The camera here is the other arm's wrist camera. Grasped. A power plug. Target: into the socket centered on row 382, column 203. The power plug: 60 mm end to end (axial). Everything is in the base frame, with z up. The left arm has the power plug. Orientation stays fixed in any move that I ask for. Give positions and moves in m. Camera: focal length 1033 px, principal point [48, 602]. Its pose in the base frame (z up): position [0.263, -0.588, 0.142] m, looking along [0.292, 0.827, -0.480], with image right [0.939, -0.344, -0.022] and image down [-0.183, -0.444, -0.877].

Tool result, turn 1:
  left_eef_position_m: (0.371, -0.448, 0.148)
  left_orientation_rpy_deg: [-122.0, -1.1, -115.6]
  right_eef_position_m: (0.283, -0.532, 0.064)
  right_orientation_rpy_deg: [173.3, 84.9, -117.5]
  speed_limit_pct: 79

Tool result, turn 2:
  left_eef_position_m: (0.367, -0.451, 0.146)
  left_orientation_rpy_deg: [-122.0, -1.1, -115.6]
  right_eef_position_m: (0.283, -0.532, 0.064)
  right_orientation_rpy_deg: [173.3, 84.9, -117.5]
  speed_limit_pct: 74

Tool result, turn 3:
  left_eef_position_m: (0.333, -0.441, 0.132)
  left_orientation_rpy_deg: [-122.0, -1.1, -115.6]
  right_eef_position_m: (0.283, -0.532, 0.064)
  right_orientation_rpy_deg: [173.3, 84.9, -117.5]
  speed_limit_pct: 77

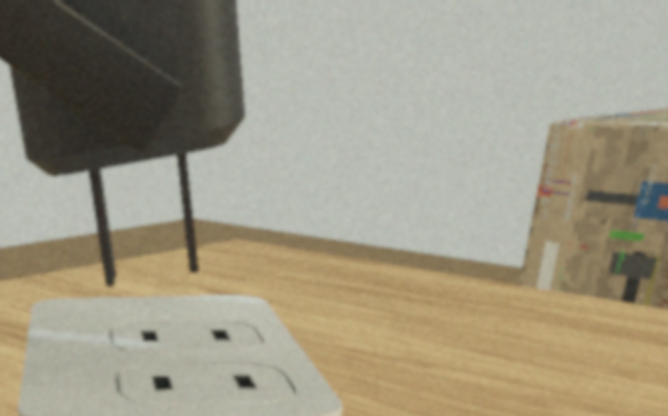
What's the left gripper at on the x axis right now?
0.333 m

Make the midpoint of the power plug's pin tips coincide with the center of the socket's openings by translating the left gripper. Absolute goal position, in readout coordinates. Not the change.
(0.338, -0.450, 0.117)

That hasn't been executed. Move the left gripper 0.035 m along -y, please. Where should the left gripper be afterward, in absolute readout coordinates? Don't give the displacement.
(0.333, -0.476, 0.132)
